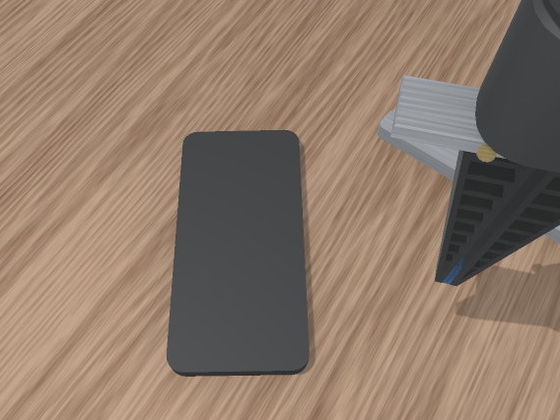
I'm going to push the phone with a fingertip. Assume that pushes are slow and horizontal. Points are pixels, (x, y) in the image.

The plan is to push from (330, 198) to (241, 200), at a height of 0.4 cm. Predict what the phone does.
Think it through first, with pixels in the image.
In the image, it goes mostly left.
The center of mass is at (239, 240).
The push's line passes above the center of mass.
Pushing left, above the center of mass, turns it counterclockwise.
Answer: It slides, and turns counterclockwise by about 25° (seen from above).
